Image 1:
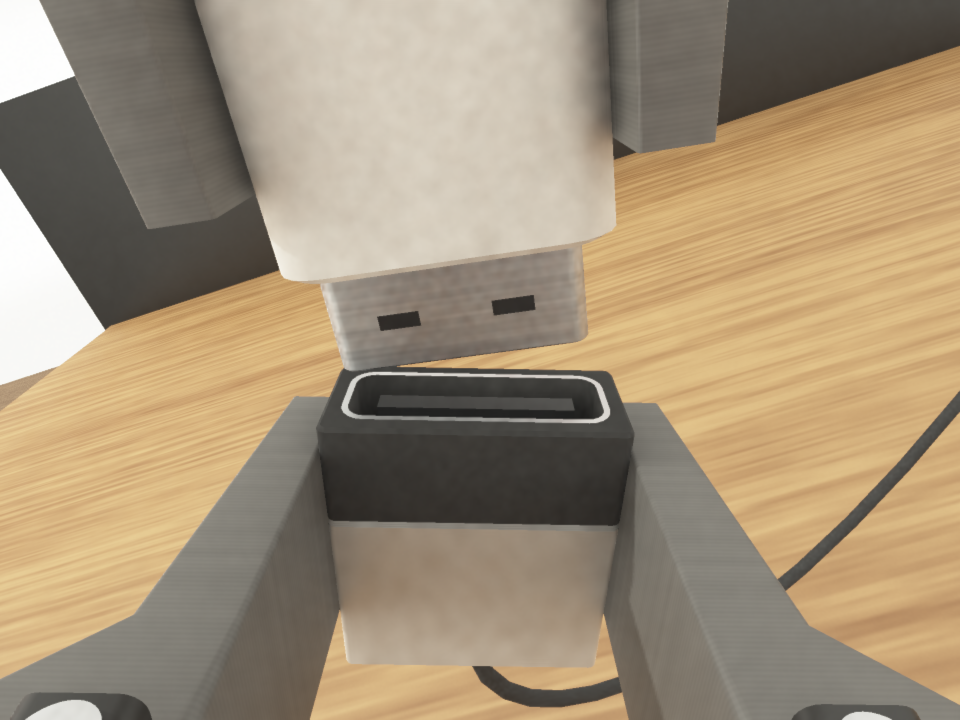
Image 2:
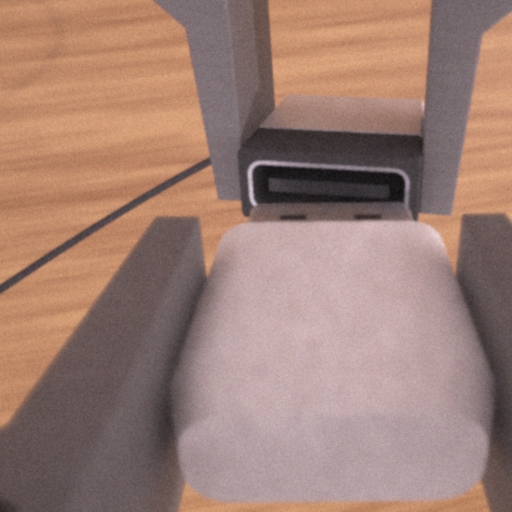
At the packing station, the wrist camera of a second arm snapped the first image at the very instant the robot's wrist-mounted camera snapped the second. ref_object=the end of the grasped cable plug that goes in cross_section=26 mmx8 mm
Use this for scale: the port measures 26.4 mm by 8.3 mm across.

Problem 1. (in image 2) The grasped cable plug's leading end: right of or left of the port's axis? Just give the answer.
right
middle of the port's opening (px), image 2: (327, 190)
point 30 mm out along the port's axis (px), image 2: (285, 294)
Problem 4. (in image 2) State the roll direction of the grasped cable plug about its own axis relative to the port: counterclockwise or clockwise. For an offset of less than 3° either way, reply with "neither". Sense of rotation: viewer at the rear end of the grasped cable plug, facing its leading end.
neither
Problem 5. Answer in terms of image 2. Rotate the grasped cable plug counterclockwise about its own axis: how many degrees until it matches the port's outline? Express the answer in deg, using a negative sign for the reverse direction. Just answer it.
0
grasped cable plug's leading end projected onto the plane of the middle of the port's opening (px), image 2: (334, 211)
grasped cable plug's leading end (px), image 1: (465, 341)
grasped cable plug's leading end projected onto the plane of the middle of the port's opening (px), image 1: (464, 377)
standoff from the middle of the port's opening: 4.5 mm
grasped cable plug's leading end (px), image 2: (330, 223)
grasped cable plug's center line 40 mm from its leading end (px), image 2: (333, 421)
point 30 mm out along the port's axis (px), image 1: (482, 86)
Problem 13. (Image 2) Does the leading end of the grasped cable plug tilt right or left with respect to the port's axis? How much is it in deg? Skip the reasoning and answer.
left, 9°
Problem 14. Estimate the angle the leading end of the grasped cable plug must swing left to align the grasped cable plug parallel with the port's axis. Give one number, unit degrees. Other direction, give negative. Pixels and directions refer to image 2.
-9
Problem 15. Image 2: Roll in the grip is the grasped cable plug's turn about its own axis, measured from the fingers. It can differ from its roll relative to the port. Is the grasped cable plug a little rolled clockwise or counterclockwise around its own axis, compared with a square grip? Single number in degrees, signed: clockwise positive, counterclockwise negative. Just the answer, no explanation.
0
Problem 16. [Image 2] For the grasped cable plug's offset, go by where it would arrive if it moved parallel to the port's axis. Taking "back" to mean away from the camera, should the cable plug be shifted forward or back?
forward
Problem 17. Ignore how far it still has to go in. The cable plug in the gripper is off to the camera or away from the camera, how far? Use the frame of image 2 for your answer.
Away from the camera, 3.3 mm.
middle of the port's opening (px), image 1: (476, 396)
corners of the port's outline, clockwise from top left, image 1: (359, 374), (593, 379), (607, 420), (344, 415)
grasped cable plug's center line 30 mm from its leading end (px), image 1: (409, 29)
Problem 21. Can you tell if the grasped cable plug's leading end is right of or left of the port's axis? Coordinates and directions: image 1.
left
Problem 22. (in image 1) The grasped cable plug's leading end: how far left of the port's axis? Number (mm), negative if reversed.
1.3
